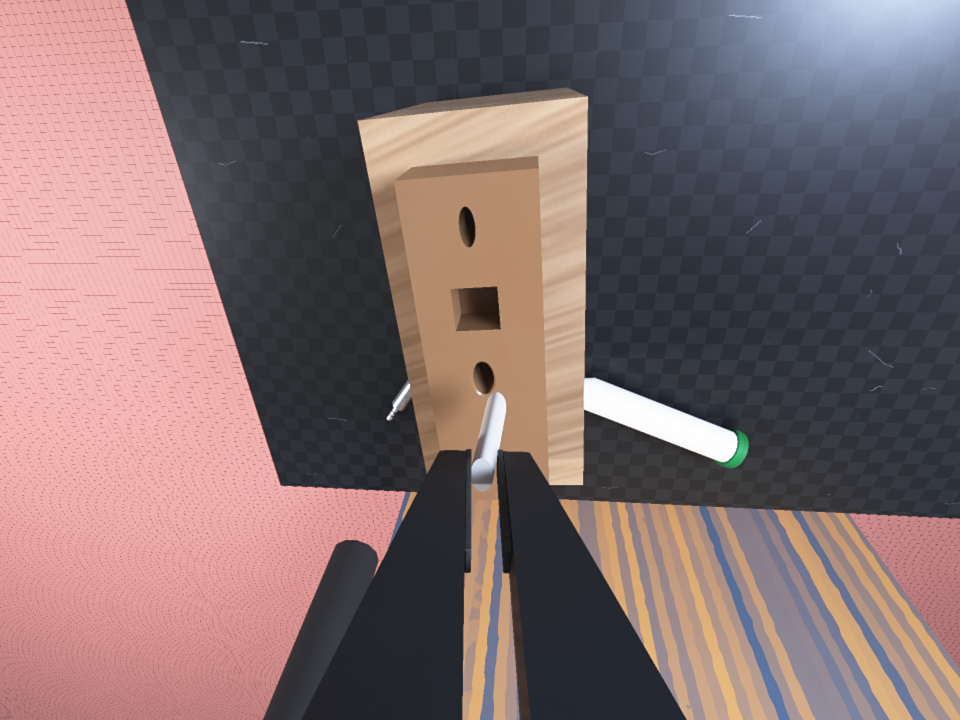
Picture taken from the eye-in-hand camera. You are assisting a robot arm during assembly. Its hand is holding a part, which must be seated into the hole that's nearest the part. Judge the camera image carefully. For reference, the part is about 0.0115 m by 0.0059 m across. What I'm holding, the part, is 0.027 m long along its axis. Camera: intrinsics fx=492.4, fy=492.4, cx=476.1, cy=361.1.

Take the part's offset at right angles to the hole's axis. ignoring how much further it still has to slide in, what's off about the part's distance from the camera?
it's too close

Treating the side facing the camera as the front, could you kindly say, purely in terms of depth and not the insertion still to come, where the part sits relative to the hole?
In front of it

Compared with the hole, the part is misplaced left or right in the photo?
Right

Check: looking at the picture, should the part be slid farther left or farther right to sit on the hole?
Farther left

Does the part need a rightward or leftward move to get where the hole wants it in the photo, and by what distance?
Leftward, 5.2 mm

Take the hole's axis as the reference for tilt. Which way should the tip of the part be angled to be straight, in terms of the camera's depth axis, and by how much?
Away from the camera, 3°

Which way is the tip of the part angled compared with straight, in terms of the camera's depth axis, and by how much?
Toward the camera, 3°

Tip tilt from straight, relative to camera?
3° toward the camera.

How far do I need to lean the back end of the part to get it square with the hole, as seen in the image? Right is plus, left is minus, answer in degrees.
3°

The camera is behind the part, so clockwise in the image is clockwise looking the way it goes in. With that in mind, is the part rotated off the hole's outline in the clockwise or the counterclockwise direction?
It's rotated off in the clockwise direction.
